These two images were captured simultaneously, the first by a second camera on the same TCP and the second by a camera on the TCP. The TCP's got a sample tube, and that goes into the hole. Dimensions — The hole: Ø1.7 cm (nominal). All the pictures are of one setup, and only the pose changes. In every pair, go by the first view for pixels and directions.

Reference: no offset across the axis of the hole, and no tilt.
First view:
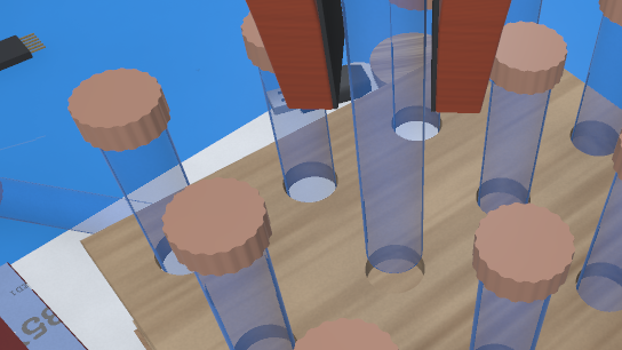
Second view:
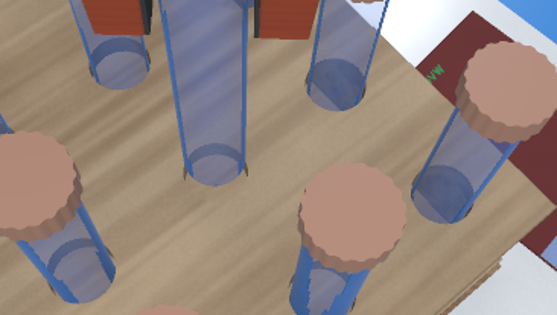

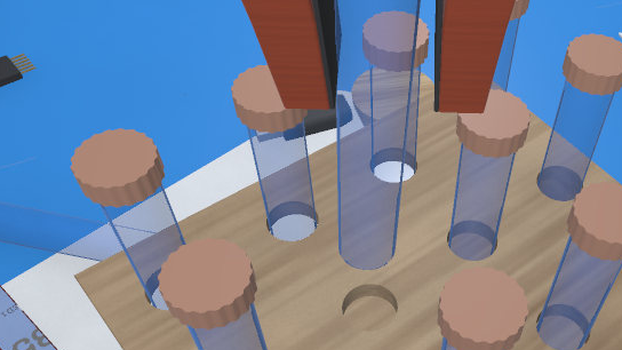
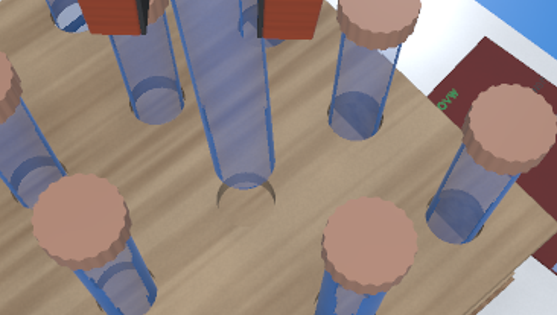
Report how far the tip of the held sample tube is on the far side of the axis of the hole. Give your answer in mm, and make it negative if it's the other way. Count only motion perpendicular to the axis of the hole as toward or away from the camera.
1.8
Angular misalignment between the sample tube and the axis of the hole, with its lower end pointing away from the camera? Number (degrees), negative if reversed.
0.7
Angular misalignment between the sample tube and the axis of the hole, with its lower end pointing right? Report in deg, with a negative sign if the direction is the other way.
-2.6
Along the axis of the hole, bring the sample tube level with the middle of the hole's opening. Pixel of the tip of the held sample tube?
(368, 302)
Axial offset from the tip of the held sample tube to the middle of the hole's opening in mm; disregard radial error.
27.9 mm

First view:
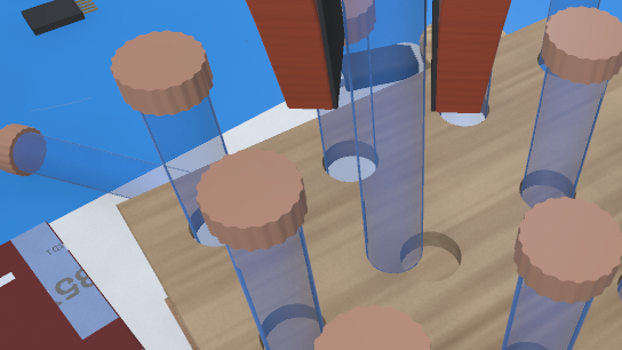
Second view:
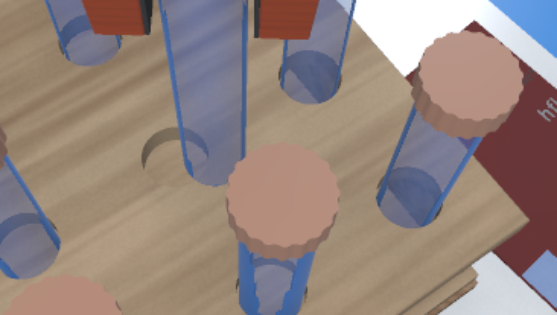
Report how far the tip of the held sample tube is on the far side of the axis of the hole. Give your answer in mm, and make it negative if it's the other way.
1.0
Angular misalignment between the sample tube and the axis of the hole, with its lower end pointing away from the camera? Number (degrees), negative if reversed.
-1.2
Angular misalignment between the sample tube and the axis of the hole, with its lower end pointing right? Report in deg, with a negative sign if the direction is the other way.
0.2
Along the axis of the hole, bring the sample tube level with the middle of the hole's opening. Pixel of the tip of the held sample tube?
(394, 252)
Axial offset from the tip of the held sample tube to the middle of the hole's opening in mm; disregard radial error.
0.3 mm

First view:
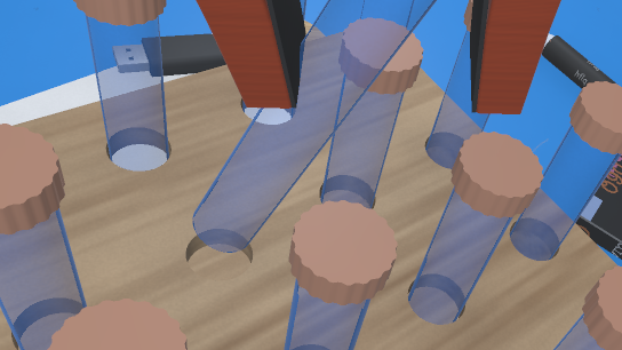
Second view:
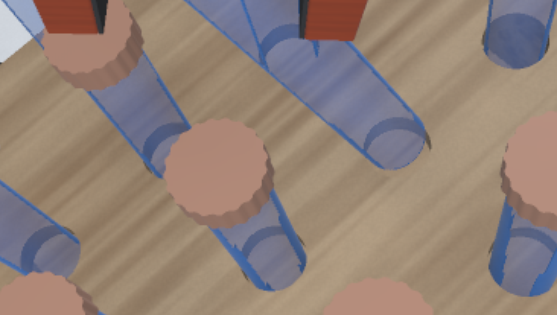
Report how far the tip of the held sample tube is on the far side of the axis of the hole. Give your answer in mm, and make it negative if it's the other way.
2.4
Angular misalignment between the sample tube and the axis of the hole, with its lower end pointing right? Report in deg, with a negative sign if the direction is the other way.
-19.9
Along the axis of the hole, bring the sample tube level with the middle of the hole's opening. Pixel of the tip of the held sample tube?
(221, 246)
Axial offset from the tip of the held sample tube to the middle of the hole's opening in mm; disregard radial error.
8.1 mm

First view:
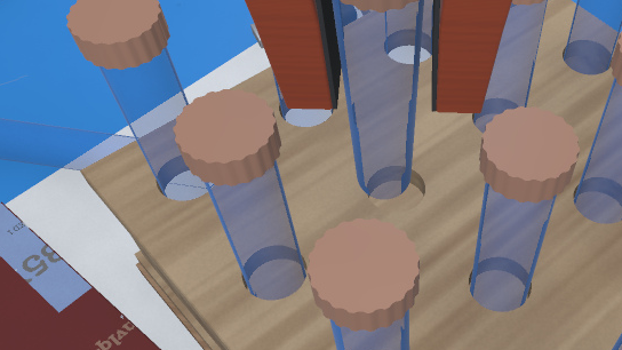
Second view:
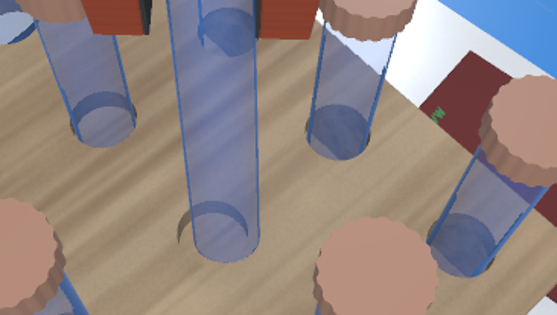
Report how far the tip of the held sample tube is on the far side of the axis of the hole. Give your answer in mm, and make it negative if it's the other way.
3.2
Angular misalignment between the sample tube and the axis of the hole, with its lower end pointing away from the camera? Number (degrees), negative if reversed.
18.1
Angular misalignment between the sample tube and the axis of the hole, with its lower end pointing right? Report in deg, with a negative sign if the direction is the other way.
-0.7
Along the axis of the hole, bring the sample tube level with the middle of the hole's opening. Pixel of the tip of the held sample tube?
(384, 180)
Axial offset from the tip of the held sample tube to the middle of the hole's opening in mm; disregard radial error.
2.3 mm

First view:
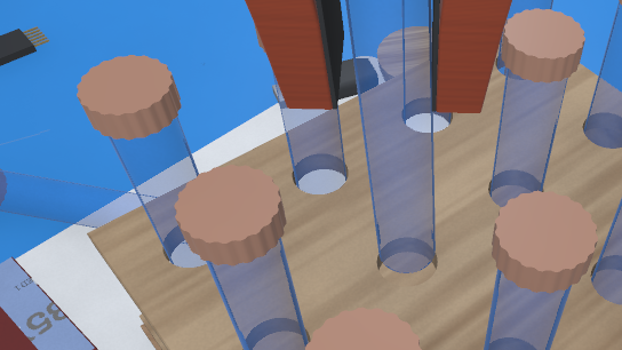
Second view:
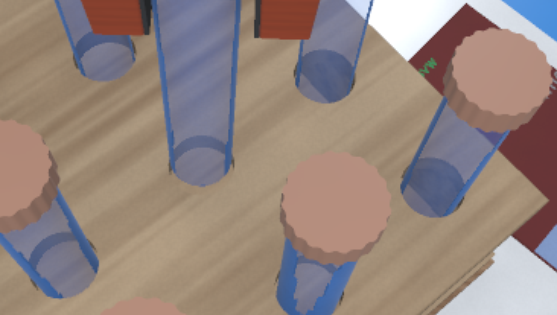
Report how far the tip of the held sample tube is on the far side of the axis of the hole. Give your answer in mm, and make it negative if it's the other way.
0.3
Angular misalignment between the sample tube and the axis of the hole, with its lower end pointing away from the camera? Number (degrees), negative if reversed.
0.0
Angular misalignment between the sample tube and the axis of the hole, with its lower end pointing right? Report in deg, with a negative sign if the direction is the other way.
2.0
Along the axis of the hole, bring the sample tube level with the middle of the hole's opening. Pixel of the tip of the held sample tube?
(407, 260)
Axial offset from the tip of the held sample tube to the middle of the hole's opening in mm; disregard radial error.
3.9 mm
